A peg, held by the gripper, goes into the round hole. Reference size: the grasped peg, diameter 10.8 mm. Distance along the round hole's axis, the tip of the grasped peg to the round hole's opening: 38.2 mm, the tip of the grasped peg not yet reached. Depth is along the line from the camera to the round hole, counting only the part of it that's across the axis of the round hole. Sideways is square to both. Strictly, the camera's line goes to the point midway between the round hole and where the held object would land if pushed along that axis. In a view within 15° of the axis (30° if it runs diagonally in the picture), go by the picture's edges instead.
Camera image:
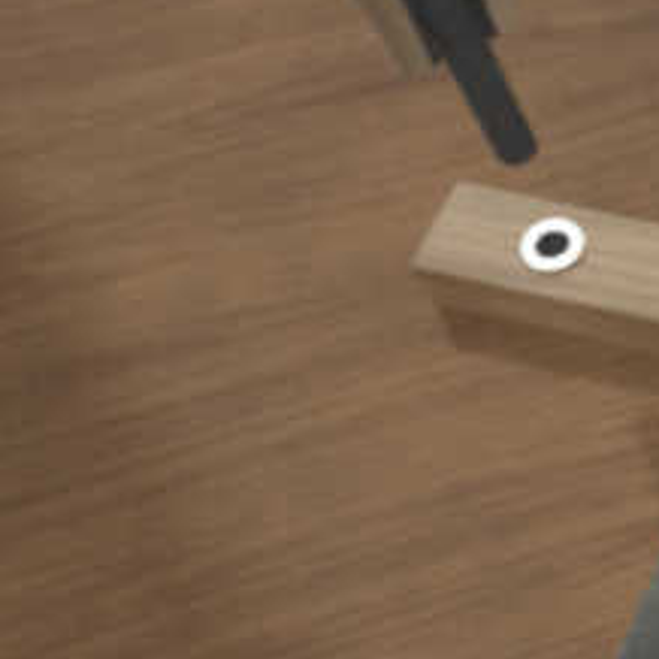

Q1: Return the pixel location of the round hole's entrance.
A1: (552, 244)
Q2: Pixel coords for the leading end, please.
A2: (517, 149)
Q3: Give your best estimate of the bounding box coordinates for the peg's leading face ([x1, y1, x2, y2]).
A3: [496, 133, 538, 166]
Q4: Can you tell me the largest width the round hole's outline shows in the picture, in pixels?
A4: 41
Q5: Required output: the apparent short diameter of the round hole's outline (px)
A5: 31
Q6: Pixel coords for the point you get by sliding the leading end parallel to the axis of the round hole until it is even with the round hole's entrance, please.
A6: (555, 236)
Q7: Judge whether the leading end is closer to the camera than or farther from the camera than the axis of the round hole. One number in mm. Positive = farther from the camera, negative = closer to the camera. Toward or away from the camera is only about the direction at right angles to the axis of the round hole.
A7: +2.2
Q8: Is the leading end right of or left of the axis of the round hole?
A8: Right
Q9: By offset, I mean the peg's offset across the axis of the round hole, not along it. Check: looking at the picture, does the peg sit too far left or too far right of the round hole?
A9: Too far right
